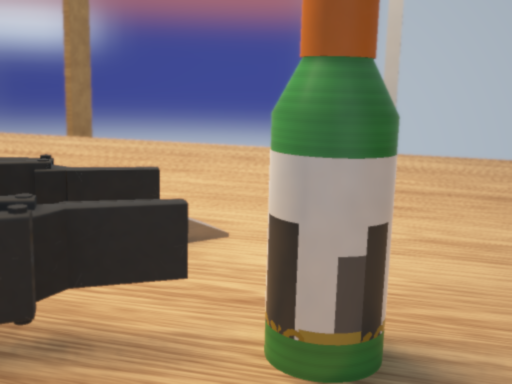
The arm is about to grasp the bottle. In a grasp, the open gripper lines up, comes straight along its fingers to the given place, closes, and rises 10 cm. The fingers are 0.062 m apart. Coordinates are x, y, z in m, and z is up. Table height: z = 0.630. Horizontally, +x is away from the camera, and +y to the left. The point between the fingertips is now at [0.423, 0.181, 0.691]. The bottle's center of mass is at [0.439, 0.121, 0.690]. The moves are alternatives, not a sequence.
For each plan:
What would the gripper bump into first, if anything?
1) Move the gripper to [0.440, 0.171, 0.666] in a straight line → Nothing
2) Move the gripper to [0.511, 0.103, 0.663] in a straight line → The bottle
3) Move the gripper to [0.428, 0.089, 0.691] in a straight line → The bottle
